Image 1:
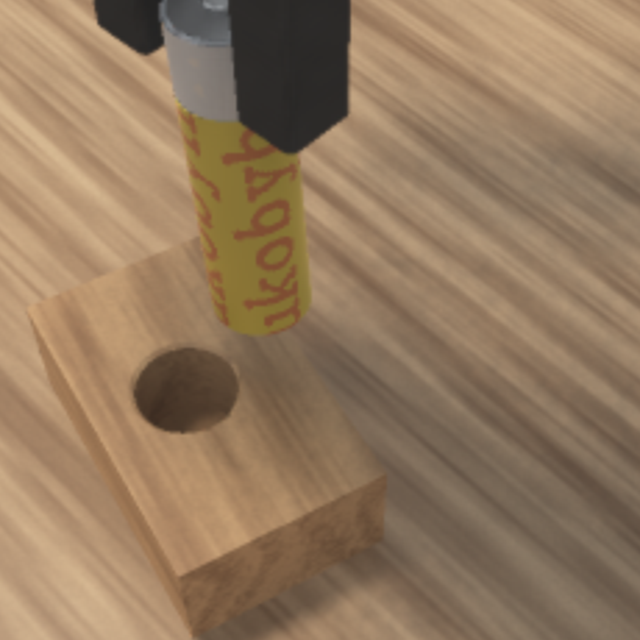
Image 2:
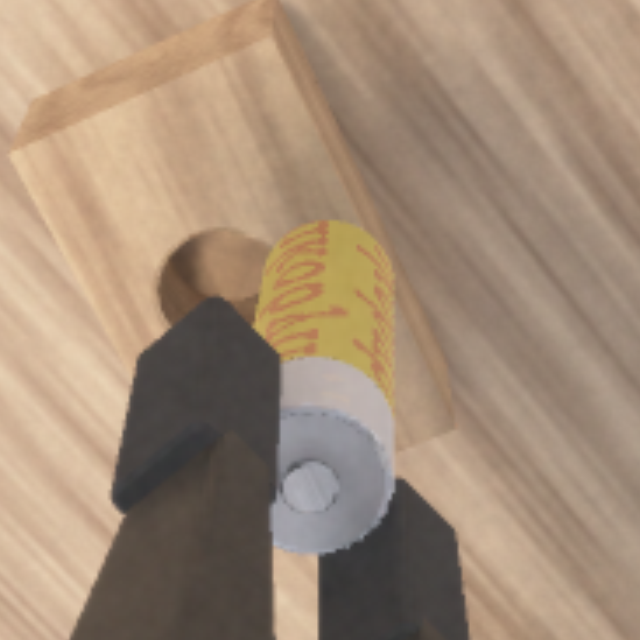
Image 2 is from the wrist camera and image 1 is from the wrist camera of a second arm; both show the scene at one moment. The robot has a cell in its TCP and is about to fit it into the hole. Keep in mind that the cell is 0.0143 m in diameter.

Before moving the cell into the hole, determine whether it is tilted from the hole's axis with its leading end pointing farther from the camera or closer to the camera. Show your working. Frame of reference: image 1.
If it were straight, the cell would be seen about 39° from end-on
It's seen about 42° from end-on
Its rear end leans 42 - 39 = 3° farther from the camera, so its leading end points closer to the camera
So: closer
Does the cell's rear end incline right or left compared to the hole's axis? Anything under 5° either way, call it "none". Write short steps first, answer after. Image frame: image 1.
Leading end at [262, 299]
30 mm back along its center line: [240, 139]
If it were straight, that would be at [250, 147]
The difference has a component of 8.5 px left
At about 8.05 px/mm, that's 8.5 / 8.05 = 1.1 mm
Its rear end leans asin(1.1 / 30) = 2° that way, so its leading end points right
So: none
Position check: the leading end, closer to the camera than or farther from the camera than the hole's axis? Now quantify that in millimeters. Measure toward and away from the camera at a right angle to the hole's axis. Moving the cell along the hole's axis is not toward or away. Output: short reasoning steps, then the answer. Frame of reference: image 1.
Image 1: leading end at [262, 299], hole at [186, 387]
Image 2: leading end at [328, 281], hole at [223, 295]
Let g be the gap along the axis, d the offset away from image 1's camera, and s the offset to the right in image 1
s ≈ 12.4 mm
In image 1 it looks 10.7 mm out along the axis: 0.58 g + 0.81 d - 0.05 s = 10.7
In image 2 it looks -2.8 mm out along the axis: 0.4 g - 0.9 d - 0.16 s = -2.8
Solving: g = 11.3 mm, d = 5.9 mm
So: farther, 5.9 mm
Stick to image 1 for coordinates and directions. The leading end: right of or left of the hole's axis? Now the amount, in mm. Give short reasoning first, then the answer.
Leading end at [262, 299], hole at [186, 387]
Gap along the axis ≈ 11.2 mm
Pushed straight in, it lands at [265, 346]
Its miss has a component of 84.1 px right
Scale that way ≈ 6.76 px/mm
Offset = 84.1 / 6.76 = 12.4 mm
So: right, 12.4 mm
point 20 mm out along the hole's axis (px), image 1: [171, 301]
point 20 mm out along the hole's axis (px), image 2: [215, 369]
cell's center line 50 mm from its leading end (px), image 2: [309, 482]
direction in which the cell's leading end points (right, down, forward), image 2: [0.04, -0.42, 0.91]
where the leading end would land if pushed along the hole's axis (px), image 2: [327, 243]
